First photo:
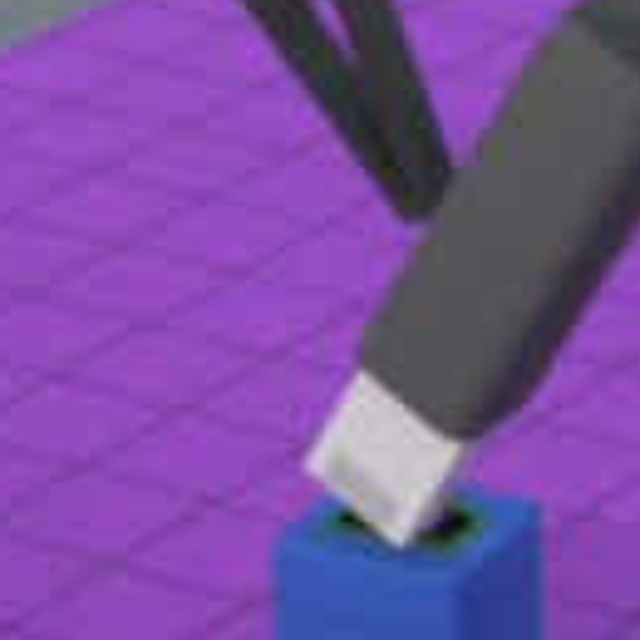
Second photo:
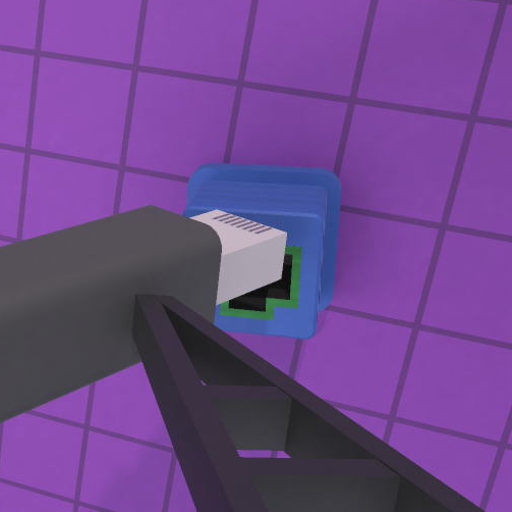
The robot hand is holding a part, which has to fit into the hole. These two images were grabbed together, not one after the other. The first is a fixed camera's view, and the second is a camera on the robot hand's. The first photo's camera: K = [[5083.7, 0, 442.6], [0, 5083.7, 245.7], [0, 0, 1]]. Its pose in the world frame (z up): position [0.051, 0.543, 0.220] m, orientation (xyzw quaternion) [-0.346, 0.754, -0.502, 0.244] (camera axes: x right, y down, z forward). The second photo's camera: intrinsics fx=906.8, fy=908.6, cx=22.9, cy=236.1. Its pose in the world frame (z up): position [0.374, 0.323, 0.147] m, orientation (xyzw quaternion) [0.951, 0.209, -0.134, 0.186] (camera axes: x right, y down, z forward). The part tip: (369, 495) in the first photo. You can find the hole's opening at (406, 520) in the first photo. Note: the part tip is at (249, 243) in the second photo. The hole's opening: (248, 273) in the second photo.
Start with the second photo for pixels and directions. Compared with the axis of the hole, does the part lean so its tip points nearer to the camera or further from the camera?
Nearer
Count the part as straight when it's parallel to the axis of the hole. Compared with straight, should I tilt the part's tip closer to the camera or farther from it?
Farther from the camera.
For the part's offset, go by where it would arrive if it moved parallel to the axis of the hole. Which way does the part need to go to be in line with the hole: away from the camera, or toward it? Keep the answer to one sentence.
It needs to go away from the camera.
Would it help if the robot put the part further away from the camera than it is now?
Yes
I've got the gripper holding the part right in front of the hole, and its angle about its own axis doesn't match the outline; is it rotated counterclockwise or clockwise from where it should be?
It's rotated 4° clockwise from where it should be.
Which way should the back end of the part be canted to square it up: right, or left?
It should be canted right.
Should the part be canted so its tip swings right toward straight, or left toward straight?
Left
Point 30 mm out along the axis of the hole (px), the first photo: (398, 219)
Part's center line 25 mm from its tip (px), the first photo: (488, 299)
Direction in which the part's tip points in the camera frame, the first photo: [-0.43, 0.72, 0.55]
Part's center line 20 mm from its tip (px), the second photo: (151, 277)
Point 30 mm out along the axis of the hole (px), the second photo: (219, 360)
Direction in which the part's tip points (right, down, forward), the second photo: [0.76, -0.21, 0.61]
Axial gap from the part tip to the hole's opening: 5.1 mm
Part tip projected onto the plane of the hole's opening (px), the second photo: (253, 232)
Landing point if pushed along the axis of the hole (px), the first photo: (371, 546)
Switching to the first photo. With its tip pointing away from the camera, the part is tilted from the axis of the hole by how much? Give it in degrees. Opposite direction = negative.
16
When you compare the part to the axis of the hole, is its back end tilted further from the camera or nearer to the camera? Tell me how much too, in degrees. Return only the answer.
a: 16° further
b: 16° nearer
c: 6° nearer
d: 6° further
b
